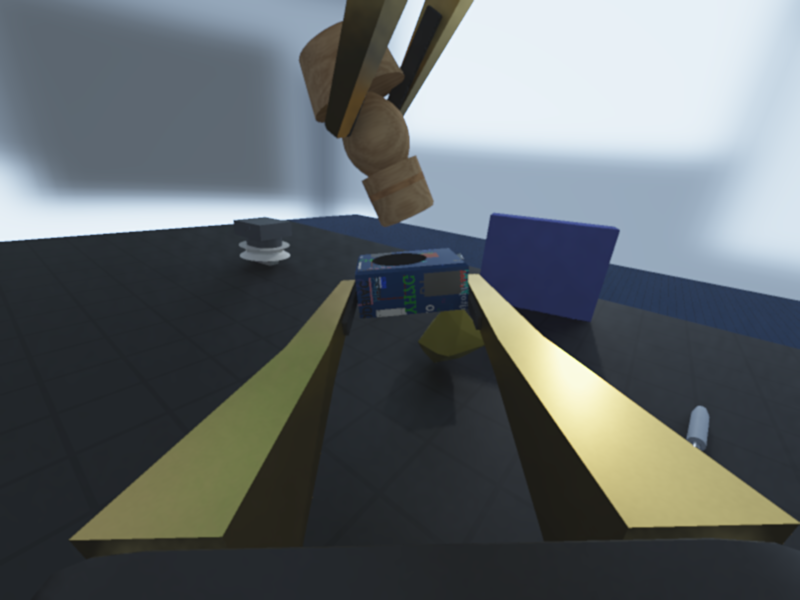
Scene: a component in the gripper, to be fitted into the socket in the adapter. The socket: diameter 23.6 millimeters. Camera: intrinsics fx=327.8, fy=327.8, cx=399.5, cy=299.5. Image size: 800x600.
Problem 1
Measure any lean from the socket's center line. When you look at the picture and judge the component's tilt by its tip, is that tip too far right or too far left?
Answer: The tip is too far right.

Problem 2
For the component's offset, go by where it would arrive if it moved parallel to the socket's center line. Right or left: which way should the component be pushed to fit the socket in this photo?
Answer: It should be pushed to the left.

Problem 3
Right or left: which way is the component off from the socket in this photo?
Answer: It's off to the right.

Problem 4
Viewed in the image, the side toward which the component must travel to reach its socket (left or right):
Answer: Left
